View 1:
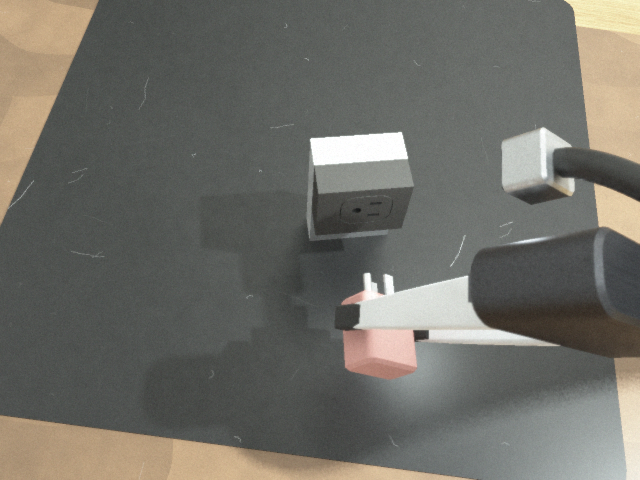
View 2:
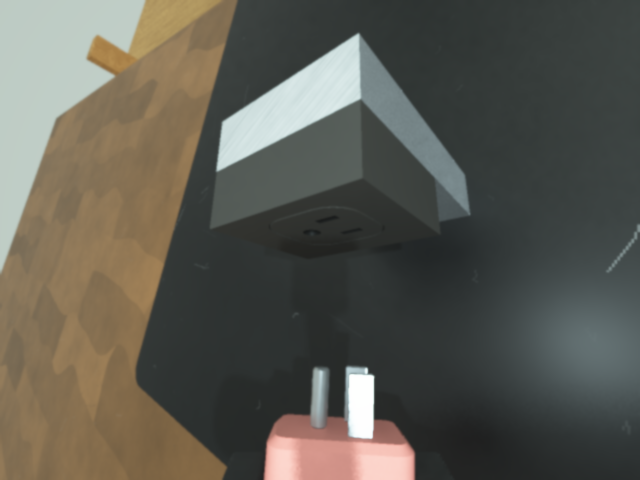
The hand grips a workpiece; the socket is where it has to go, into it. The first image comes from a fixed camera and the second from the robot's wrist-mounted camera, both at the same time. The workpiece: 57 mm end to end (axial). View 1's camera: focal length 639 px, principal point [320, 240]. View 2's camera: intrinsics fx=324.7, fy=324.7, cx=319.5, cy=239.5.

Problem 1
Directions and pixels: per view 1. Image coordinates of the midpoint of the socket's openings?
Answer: [366, 209]

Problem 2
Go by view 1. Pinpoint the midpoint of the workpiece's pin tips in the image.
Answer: [373, 276]

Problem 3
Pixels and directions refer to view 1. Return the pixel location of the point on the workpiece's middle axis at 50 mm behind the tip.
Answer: [380, 359]

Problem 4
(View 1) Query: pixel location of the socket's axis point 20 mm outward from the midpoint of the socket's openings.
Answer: [371, 238]

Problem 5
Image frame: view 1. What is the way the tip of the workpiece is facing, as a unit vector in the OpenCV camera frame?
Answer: [-0.04, -0.89, 0.46]

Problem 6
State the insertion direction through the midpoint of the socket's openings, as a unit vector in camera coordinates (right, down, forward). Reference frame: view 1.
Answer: [-0.12, -0.86, 0.49]

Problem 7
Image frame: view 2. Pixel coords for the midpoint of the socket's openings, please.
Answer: [326, 229]

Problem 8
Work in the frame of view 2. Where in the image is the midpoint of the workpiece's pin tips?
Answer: [341, 368]

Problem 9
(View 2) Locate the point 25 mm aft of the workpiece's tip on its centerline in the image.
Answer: [337, 464]

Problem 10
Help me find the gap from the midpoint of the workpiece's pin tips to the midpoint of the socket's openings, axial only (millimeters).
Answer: 40.9 mm

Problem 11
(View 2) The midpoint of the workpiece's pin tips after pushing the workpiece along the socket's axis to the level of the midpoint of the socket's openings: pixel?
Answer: [340, 236]

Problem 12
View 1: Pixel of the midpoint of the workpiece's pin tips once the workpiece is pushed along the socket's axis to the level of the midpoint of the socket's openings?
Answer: [363, 217]

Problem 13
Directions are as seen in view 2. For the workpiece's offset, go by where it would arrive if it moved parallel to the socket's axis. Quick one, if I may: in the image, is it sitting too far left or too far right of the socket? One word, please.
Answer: right

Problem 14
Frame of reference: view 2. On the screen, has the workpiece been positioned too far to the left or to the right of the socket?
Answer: It has been positioned too far to the right.

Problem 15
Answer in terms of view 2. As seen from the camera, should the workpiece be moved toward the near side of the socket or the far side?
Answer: near

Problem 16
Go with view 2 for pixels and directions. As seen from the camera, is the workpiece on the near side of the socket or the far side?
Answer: far

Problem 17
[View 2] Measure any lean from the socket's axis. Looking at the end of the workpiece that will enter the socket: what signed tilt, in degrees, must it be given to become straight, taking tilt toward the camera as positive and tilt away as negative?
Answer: -5°

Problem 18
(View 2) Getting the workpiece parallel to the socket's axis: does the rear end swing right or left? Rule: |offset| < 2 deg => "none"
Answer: Right

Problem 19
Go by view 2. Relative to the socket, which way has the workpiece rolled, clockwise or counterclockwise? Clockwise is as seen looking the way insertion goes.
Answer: Clockwise

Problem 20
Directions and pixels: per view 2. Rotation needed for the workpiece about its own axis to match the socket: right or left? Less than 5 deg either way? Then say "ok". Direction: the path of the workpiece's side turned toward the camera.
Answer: Left
